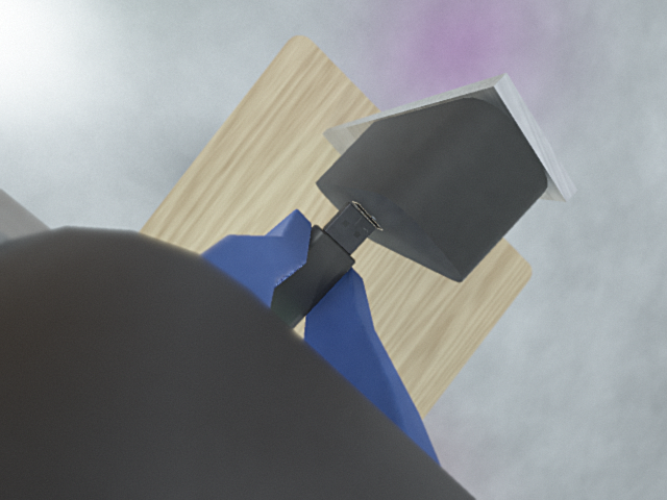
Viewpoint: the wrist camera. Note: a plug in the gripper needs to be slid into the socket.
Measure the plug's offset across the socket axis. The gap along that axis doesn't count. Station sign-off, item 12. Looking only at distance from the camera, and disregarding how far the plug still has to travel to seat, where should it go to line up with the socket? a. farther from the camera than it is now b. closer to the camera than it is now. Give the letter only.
a
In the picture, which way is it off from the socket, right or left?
left
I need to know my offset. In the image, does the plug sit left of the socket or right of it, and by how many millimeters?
Left of it, 1.7 mm
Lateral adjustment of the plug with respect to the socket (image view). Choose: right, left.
Right
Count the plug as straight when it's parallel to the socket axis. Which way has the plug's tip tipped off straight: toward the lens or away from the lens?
Toward the lens, by 5°.
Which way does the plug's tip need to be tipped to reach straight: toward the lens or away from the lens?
Away from the lens, by 5°.
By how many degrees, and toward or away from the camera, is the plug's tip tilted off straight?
5 degrees, toward the camera.
